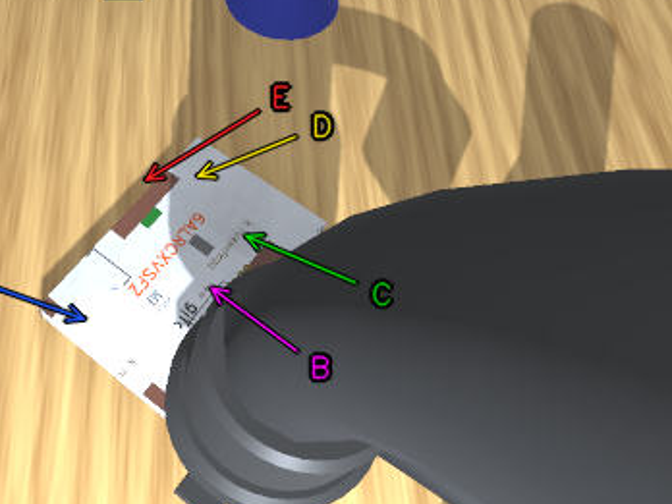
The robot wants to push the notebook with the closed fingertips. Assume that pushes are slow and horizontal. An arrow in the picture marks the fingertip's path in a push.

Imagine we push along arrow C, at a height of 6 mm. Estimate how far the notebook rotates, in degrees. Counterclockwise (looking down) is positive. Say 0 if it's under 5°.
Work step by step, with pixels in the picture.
The push goes from (356, 283) to (246, 236).
In the picture, it goes mostly left.
The center of mass is at (185, 268).
The push's line passes above the center of mass.
Pushing left, above the center of mass, turns it counterclockwise.
Answer: 17
